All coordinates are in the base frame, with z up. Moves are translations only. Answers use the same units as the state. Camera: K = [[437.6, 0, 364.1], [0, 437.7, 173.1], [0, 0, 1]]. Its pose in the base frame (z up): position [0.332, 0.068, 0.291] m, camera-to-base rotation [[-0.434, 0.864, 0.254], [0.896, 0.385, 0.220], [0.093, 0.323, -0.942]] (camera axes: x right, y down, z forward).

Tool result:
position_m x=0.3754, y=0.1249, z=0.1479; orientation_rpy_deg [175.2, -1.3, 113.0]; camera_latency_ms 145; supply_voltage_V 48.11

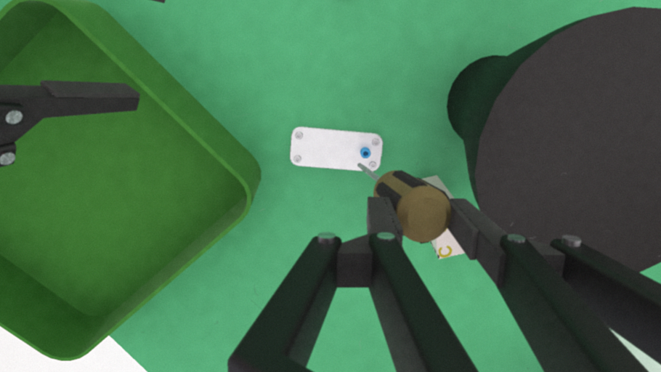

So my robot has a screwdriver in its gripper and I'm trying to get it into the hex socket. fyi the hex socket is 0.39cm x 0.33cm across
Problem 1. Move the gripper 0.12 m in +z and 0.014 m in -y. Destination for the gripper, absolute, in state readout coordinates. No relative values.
x=0.3754, y=0.1109, z=0.2679

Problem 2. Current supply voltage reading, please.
48.11 V

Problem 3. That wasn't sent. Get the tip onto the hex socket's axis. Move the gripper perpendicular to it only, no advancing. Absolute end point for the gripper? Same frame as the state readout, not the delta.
x=0.3741, y=0.1316, z=0.1479
